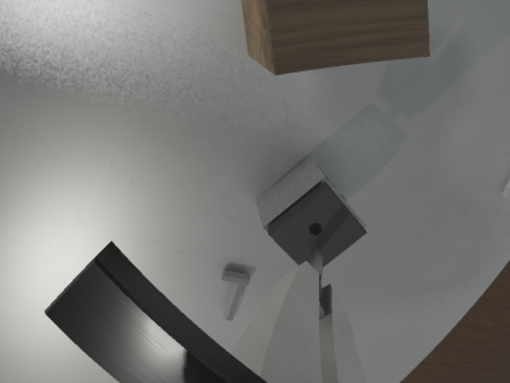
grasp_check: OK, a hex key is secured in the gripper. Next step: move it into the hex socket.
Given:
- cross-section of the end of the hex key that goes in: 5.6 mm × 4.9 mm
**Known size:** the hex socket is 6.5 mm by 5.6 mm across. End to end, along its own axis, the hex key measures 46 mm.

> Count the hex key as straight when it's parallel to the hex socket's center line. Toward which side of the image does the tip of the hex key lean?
Right
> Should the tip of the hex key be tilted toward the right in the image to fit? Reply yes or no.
no
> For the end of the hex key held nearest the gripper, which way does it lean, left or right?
left
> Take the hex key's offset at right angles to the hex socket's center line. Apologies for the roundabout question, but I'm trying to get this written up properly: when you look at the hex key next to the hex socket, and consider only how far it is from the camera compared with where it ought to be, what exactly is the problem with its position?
It's too far from the camera
